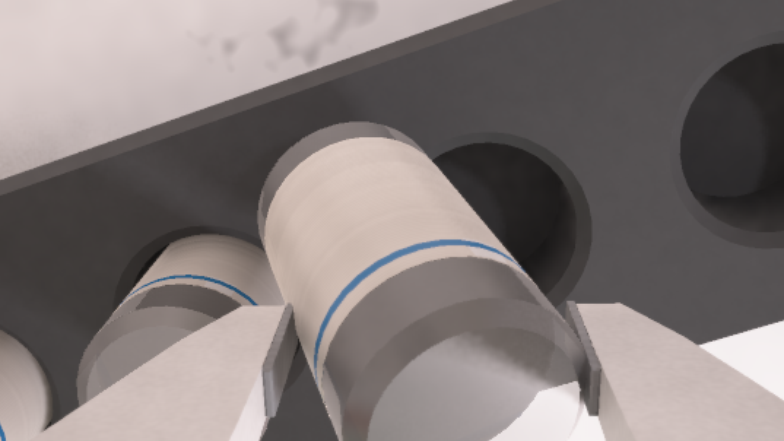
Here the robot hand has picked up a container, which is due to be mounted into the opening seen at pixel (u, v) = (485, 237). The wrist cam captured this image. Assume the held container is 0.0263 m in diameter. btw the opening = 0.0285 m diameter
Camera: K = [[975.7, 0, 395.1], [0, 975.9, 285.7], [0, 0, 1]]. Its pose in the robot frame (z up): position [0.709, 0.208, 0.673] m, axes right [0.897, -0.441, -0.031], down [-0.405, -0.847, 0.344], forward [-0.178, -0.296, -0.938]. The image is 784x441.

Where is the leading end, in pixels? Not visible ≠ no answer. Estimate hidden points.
(347,204)
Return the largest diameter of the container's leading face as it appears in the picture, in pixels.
156 px
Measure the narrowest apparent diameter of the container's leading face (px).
137 px
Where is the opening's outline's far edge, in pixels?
(480,322)
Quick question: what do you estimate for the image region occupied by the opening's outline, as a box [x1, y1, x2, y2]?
[393, 145, 578, 322]
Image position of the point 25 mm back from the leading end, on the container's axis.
(398,291)
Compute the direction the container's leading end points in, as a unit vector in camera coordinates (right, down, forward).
[-0.29, -0.49, 0.82]
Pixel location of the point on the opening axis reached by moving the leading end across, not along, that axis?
(489,257)
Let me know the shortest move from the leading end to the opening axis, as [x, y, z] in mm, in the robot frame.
[14.9, -15.9, 0.0]
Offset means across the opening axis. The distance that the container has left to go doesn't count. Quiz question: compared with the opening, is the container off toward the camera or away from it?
Toward it
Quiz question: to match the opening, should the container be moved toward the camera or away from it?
Away from it
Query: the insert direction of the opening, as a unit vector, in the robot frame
[0.00, 0.00, -1.00]
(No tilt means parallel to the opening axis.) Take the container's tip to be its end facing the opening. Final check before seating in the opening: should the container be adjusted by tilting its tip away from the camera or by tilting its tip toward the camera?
It should be adjusted by tilting its tip 10° away from the camera.
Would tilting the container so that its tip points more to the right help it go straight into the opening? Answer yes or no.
yes
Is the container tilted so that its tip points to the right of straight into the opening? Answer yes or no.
no
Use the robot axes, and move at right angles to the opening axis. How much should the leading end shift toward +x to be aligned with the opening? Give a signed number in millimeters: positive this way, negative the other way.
+14.9
